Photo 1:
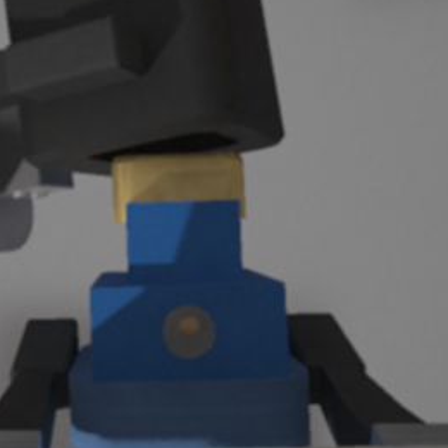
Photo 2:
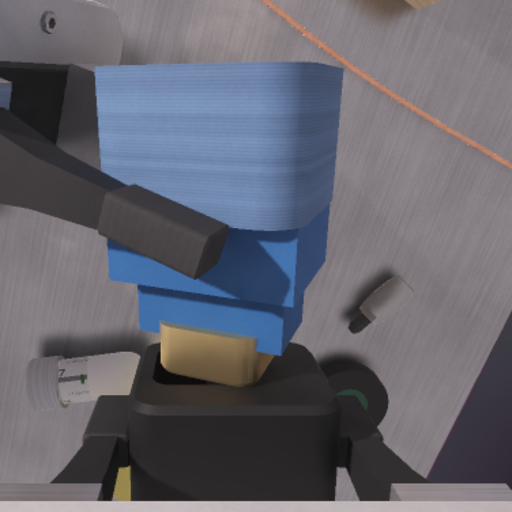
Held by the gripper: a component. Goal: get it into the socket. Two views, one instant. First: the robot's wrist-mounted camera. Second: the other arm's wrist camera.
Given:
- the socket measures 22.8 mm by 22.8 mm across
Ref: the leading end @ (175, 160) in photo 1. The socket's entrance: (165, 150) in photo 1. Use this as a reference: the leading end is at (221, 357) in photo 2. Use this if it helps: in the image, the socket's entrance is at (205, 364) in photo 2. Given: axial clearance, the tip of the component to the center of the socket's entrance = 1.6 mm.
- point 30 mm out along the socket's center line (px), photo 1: (191, 320)
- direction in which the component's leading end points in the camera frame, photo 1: [-0.03, -1.00, 0.06]
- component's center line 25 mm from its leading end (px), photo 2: (223, 251)
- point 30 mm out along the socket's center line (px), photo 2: (206, 232)
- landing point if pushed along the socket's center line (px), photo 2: (221, 364)
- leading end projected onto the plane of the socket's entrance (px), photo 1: (173, 151)
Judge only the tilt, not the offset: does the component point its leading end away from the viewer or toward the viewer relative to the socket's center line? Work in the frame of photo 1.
toward
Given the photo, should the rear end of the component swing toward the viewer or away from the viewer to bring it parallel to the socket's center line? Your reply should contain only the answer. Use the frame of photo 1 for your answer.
toward
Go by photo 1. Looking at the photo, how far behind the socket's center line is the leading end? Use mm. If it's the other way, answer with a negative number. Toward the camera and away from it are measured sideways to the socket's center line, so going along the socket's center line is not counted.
3.4
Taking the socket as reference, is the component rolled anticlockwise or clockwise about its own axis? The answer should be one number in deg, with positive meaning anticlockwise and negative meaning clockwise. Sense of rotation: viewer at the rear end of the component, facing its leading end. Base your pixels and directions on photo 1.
-23
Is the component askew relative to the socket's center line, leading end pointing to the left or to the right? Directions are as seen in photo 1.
right
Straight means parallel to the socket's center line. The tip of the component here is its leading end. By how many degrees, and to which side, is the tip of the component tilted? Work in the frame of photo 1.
7° to the right
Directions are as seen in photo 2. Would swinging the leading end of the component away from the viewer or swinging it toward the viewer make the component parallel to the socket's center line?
toward
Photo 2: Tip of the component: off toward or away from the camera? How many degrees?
Away, 7°
